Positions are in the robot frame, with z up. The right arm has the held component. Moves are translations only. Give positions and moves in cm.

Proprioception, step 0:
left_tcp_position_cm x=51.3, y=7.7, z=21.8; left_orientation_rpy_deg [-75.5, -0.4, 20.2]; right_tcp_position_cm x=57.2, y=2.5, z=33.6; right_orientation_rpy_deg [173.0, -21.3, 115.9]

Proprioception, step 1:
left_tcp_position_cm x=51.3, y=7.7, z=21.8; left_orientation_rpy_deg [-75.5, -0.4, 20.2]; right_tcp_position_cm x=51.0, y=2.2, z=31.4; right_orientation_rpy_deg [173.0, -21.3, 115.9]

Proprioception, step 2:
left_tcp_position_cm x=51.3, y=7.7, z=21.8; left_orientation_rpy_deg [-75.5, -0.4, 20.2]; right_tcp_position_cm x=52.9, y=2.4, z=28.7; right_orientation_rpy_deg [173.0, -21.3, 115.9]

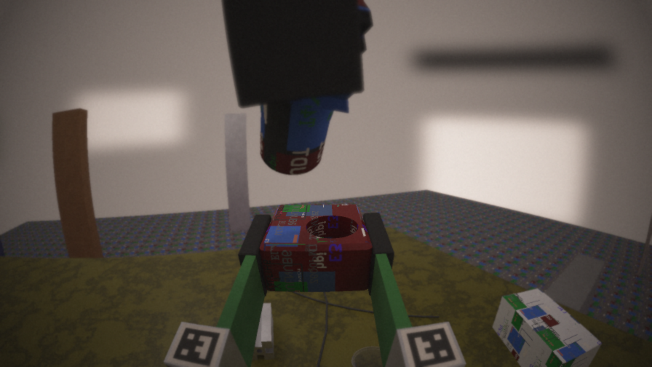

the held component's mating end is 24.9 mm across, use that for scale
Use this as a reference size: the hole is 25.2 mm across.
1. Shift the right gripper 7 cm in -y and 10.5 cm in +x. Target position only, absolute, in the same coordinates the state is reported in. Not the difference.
x=63.4, y=-4.6, z=28.7
